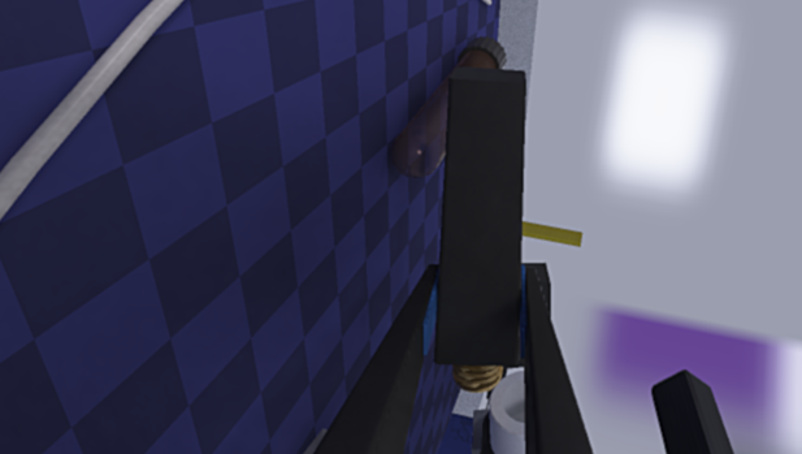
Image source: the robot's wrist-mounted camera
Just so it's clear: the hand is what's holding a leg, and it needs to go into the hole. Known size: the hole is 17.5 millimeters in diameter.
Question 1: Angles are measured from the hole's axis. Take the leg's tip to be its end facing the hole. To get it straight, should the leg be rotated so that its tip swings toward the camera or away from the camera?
Away from the camera

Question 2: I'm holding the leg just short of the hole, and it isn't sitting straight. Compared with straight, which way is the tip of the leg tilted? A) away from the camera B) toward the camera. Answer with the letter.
B

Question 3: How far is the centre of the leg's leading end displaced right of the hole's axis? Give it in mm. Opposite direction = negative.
-16.3

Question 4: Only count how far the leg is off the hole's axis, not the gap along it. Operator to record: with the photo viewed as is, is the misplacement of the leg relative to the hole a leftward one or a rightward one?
Leftward

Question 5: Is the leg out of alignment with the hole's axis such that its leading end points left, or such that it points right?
Left

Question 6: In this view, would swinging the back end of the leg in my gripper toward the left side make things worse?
No

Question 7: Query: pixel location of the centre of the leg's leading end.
(477, 375)

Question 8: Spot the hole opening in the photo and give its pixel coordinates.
(529, 400)

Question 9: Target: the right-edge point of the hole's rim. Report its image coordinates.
(555, 398)

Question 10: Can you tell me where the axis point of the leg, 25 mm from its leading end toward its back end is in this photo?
(480, 308)

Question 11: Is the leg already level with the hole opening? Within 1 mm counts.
No

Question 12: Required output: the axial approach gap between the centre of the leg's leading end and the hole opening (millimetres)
10.3 mm

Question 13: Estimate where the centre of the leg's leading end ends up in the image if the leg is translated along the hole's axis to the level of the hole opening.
(478, 400)

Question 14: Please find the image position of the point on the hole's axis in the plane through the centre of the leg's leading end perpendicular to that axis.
(529, 375)
